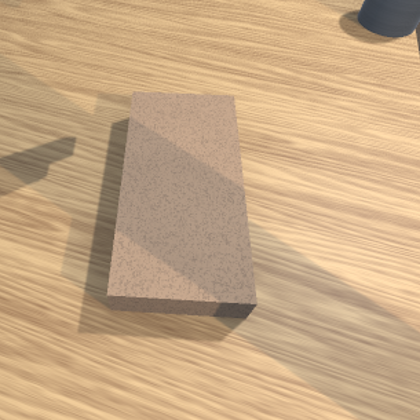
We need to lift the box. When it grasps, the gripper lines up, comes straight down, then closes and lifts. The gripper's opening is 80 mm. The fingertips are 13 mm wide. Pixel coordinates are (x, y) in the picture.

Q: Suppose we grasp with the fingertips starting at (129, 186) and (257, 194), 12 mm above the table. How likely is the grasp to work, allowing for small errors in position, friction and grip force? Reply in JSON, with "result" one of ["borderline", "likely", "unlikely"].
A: {"result": "unlikely"}
